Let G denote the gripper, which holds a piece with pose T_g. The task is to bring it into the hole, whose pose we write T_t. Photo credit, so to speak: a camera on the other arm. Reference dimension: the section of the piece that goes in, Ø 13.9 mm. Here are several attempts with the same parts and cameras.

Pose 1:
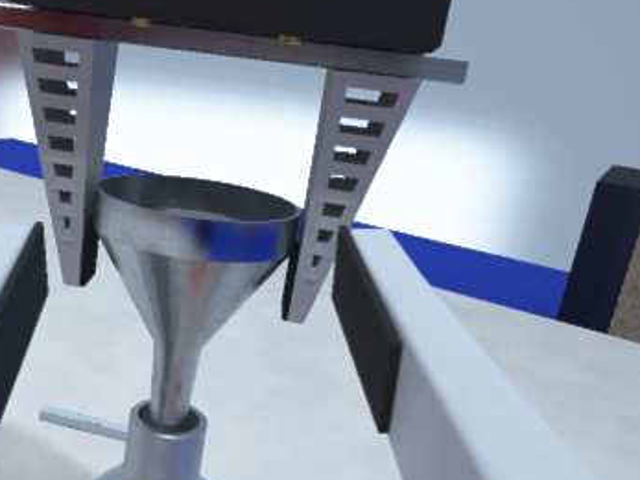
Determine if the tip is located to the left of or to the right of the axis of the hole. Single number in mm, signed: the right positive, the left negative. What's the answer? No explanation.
-0.2
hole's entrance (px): (168, 416)
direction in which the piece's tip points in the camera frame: [-0.12, 0.95, 0.28]
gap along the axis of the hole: 1.5 mm

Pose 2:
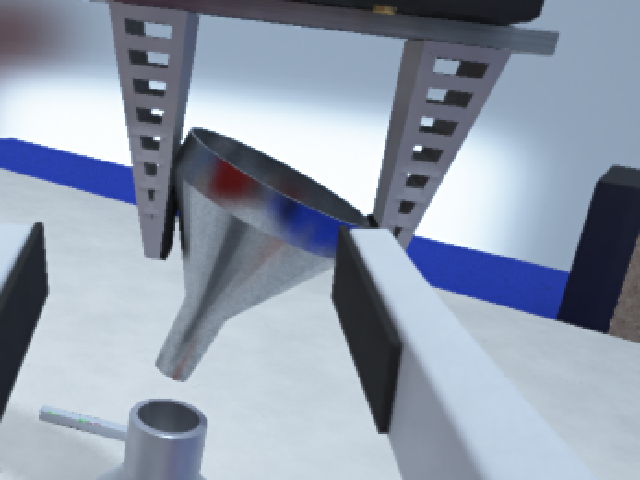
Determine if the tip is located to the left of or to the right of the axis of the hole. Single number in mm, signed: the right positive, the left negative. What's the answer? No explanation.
-1.1
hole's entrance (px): (168, 416)
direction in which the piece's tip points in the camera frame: [-0.44, 0.84, 0.31]
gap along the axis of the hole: 12.8 mm

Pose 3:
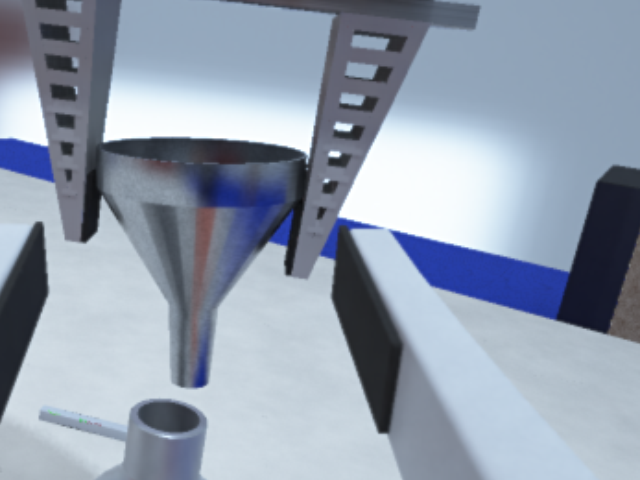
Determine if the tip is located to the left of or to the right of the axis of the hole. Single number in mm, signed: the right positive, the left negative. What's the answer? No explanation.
+4.5
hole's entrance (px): (168, 416)
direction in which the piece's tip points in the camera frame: [-0.03, 0.96, 0.27]
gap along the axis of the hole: 14.2 mm

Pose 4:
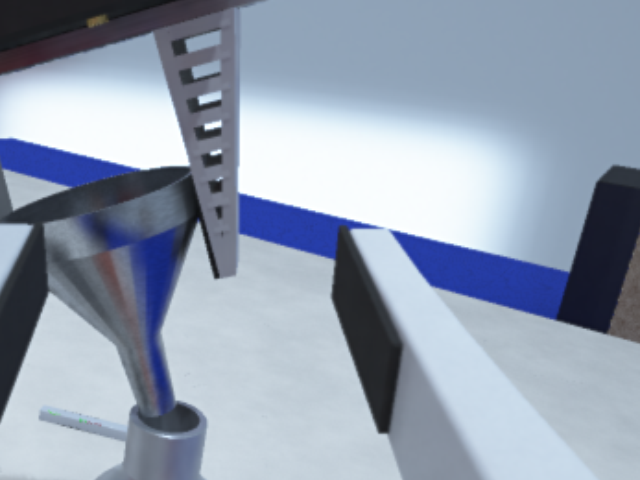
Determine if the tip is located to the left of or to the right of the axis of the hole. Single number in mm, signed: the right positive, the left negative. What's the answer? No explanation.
-3.5
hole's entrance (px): (168, 416)
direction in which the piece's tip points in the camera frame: [0.26, 0.93, 0.25]
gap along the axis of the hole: 2.4 mm
